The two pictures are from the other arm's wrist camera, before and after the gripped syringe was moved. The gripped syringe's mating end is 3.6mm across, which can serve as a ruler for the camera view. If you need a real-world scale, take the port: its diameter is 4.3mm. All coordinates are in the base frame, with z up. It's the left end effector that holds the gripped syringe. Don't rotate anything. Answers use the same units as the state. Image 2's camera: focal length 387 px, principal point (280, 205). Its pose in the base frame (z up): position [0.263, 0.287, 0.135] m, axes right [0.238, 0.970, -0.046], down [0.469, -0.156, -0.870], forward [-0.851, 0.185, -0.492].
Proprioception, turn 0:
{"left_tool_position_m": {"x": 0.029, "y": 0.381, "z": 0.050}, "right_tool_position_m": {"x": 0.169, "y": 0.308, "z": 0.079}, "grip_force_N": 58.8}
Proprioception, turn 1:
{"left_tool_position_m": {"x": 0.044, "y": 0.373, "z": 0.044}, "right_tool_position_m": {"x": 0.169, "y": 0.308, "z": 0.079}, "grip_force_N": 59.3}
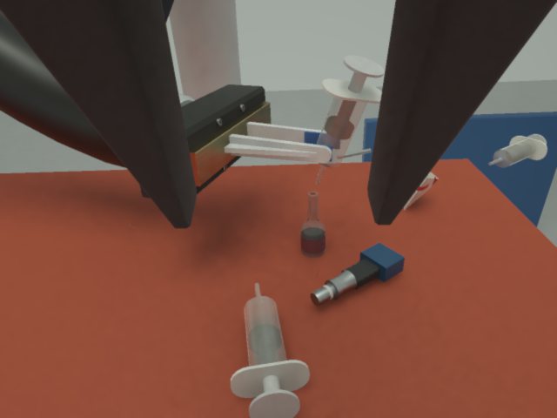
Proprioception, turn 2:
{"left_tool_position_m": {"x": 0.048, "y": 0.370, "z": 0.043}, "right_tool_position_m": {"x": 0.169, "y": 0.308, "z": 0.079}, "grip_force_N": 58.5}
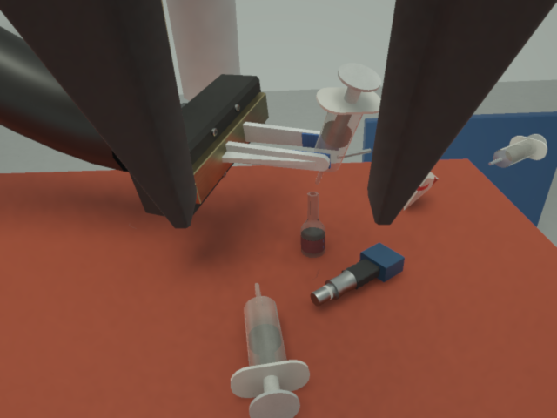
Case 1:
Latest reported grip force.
58.5 N
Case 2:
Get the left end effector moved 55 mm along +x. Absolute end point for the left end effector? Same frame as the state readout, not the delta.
{"x": 0.103, "y": 0.370, "z": 0.043}
